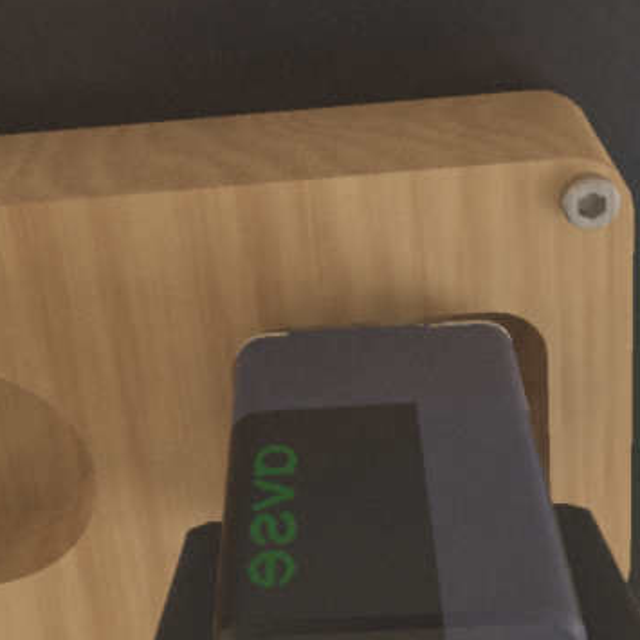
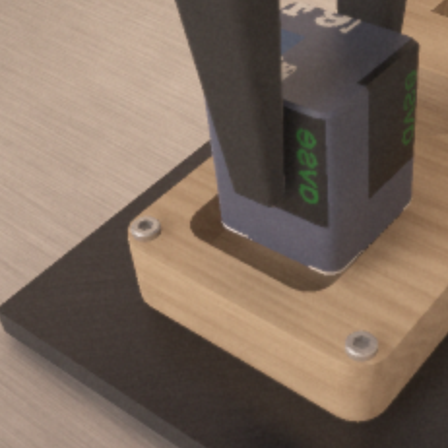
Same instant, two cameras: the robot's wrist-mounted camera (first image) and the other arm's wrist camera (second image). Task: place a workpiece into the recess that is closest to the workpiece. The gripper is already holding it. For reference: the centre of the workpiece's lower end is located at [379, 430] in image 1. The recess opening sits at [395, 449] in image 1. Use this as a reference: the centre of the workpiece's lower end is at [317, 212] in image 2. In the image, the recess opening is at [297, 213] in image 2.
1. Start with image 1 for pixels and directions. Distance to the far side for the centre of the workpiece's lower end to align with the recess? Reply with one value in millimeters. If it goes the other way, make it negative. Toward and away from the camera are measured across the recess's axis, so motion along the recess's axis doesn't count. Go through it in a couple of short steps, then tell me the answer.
Image 1: leading end at [379, 430], recess at [395, 449]
Image 2: leading end at [317, 212], recess at [297, 213]
Let g be the gap along the axis, d the offset away from image 1's camera, and s the offset to the right in image 1
s ≈ -1.7 mm
In image 1 it looks -2.5 mm out along the axis: 0.66 g + 0.75 d + 0.01 s = -2.5
In image 2 it looks 4.7 mm across the axis (right is positive): -0.81 d - 0.59 s = 4.7
Solving: g = 1.4 mm, d = -4.6 mm
So: 4.6

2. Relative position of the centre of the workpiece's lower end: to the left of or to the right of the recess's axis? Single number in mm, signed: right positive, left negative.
-1.7

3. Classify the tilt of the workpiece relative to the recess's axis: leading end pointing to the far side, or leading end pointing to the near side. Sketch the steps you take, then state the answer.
If it were straight, the workpiece would be seen about 41° from end-on
It's seen about 43° from end-on
Its back end leans 43 - 41 = 2° to the far side, so its leading end points to the near side
So: near side
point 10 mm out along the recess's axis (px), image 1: [403, 507]
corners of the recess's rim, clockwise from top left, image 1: [226, 332], [546, 307], [551, 557], [258, 578]
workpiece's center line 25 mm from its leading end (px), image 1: [393, 600]
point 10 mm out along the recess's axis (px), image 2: [296, 180]
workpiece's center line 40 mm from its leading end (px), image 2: [310, 58]
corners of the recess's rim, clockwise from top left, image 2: [177, 227], [281, 139], [415, 199], [316, 301]
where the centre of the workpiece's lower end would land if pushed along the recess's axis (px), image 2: [317, 216]
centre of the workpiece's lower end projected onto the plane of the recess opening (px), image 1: [378, 423]

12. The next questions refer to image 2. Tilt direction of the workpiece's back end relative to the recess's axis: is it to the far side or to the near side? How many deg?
far side, 3°
